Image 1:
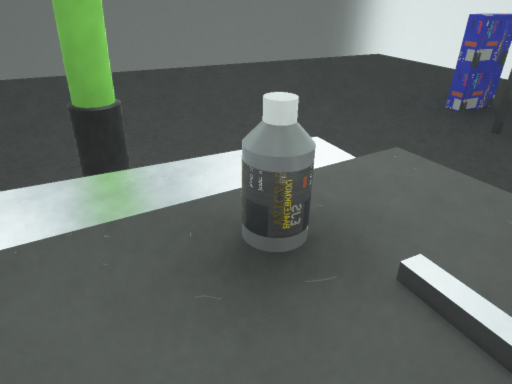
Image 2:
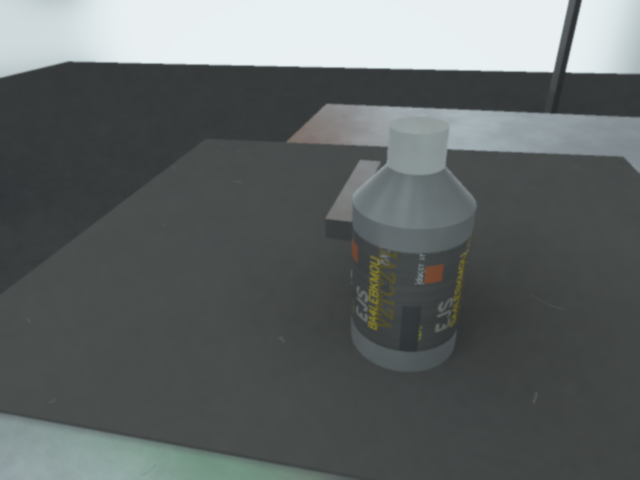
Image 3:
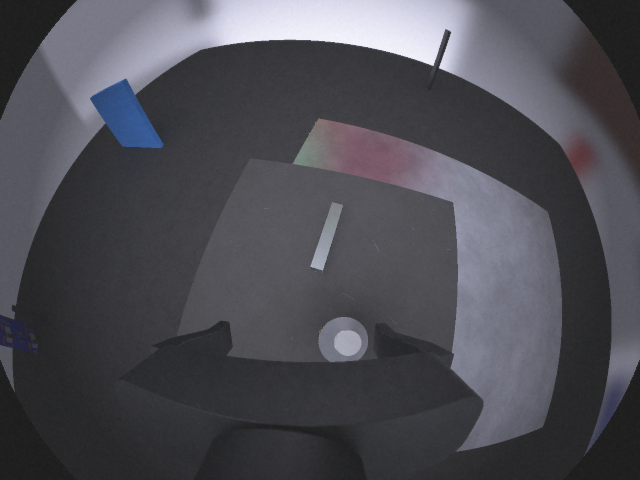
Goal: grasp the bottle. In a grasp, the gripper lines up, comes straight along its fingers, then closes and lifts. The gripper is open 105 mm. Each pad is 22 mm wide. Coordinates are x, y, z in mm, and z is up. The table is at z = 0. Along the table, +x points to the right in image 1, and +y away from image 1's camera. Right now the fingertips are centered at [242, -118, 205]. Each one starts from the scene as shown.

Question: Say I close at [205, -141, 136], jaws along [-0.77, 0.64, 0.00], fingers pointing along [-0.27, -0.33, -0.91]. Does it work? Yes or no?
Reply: No

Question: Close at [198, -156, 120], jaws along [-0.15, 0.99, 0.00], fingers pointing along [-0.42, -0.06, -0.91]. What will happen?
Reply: It's held firmly, and lifts cleanly.

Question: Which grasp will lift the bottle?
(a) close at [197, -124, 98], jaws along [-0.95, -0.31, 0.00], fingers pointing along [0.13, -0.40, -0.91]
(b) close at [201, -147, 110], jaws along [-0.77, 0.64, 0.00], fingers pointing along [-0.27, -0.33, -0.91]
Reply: (b)

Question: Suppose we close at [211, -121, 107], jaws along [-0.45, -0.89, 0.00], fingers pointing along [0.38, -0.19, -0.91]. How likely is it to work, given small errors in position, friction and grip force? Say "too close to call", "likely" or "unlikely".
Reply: too close to call

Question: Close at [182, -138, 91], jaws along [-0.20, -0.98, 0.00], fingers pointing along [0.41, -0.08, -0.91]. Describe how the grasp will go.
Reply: It slips out of the fingers as they lift.

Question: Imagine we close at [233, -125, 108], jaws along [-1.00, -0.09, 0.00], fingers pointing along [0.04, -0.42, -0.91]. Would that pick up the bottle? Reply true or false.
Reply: false
